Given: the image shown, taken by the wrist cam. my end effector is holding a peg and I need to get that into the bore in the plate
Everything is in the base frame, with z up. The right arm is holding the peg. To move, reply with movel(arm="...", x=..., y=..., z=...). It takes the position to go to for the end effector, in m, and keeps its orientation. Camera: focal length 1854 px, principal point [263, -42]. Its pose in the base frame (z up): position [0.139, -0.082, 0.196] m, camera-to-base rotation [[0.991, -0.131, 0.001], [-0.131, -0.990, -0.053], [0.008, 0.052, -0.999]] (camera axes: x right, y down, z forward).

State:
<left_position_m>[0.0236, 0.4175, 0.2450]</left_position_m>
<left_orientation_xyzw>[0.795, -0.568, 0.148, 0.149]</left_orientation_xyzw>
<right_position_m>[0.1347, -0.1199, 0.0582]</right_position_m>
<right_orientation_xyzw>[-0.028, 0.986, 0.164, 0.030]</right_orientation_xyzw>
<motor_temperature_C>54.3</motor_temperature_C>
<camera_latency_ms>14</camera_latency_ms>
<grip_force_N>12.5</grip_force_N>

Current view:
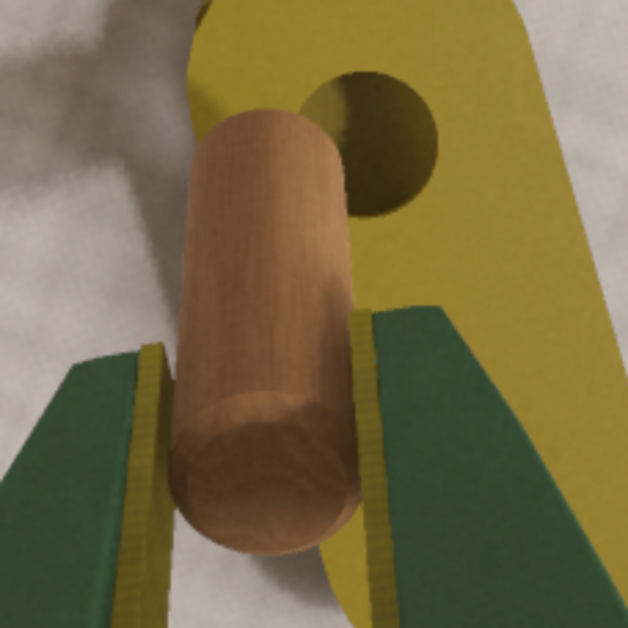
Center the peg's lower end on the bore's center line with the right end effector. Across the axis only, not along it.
movel(arm="right", x=0.1445, y=-0.1208, z=0.0582)
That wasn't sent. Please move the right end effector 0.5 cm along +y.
movel(arm="right", x=0.1347, y=-0.1149, z=0.0582)
